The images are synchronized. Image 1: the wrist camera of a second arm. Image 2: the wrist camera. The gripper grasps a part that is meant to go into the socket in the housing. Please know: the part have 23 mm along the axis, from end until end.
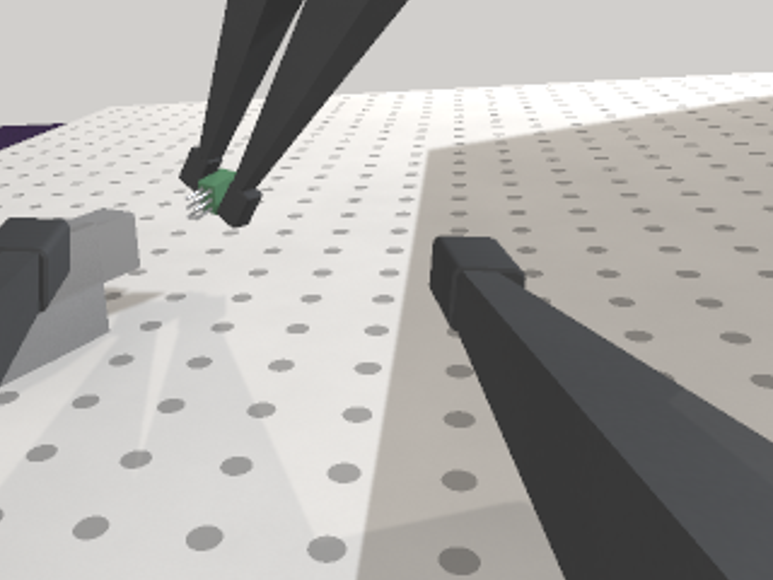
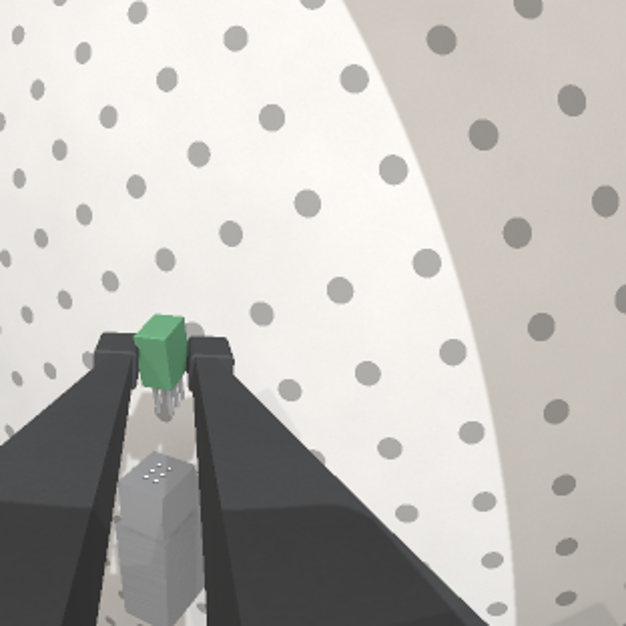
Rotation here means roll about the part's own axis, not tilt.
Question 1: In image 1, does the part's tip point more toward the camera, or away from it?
toward
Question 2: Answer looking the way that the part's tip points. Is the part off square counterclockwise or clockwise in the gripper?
clockwise
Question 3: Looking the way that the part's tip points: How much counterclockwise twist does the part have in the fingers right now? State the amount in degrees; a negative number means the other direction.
-23.3
